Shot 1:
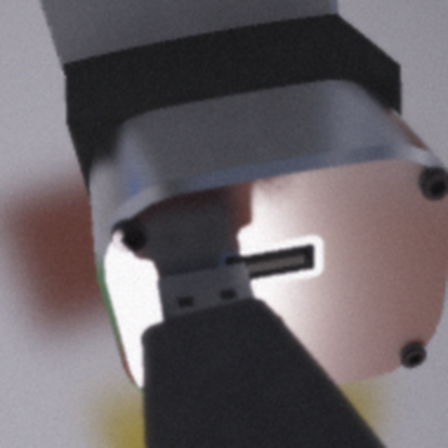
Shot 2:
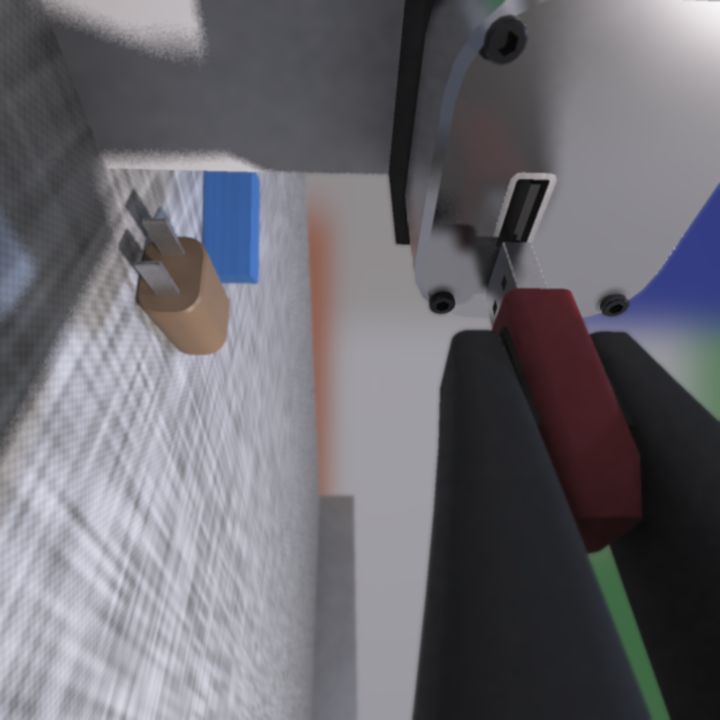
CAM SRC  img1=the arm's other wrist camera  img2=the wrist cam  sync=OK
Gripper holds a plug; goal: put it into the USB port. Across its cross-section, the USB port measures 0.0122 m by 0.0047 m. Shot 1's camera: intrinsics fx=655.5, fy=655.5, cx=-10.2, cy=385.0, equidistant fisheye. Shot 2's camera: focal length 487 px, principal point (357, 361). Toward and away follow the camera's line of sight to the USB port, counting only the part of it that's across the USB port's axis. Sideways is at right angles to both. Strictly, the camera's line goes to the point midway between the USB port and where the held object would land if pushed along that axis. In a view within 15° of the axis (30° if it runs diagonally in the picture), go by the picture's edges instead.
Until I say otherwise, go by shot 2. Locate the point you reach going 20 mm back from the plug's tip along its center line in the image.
(536, 368)
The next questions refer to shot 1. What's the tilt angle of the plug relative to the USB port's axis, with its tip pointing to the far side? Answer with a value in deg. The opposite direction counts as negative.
0
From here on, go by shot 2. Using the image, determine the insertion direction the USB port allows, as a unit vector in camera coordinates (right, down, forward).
[-0.02, -0.79, 0.62]
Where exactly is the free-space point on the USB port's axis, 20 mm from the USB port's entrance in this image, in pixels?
(557, 314)
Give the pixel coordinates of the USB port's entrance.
(520, 216)
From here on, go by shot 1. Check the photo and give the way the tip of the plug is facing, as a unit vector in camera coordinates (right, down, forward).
[0.08, -0.74, 0.67]
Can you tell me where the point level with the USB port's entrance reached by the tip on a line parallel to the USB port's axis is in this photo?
(200, 278)
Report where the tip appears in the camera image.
(201, 283)
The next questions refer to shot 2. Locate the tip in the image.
(506, 271)
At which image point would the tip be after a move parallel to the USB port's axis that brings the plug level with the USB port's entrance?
(504, 267)
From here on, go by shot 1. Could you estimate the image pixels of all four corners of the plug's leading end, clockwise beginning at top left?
(154, 278), (245, 261), (247, 288), (159, 304)
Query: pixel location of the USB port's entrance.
(271, 263)
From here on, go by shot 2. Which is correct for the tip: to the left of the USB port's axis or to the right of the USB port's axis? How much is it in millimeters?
4.5 mm left
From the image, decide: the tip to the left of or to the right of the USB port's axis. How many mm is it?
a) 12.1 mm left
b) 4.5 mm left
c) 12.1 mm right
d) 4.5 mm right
b
